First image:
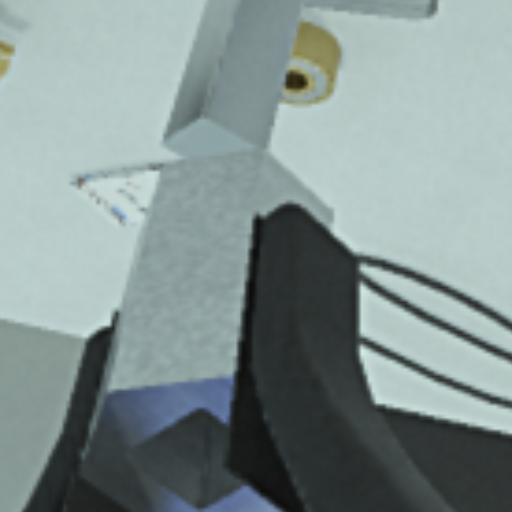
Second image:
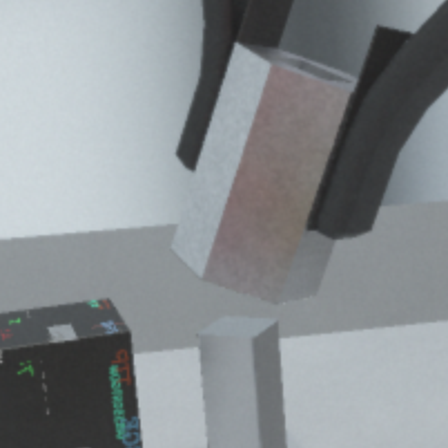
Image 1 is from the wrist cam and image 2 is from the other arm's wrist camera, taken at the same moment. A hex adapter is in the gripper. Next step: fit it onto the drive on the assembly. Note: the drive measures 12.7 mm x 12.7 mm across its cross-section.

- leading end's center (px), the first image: [234, 222]
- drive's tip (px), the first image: [213, 149]
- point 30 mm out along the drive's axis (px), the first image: [163, 328]
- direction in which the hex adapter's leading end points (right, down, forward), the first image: [0.02, -0.49, 0.87]
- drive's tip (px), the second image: [238, 326]
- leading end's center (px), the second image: [243, 273]
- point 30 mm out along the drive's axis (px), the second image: [226, 180]
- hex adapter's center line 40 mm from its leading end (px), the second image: [308, 79]
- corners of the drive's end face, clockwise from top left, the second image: [195, 334], [223, 316], [279, 319], [253, 337]
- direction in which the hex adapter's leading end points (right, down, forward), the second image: [-0.34, 0.91, 0.25]
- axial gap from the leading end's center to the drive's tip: 12.4 mm
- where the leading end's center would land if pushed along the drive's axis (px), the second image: [248, 334]
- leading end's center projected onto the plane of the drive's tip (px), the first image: [252, 152]

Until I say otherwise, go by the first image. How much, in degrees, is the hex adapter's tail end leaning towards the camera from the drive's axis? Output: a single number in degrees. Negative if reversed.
21.9

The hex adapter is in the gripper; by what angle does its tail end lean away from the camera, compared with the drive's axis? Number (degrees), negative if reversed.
-21.9

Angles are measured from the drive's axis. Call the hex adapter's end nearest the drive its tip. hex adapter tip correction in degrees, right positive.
3.6

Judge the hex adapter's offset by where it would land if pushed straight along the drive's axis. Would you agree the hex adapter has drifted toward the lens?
Yes

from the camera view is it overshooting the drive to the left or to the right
to the right

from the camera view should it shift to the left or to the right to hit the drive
to the left

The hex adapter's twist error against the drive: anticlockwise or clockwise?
The twist error is clockwise.

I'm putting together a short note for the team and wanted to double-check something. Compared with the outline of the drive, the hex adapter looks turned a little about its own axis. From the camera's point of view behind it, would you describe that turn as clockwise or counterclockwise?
Clockwise
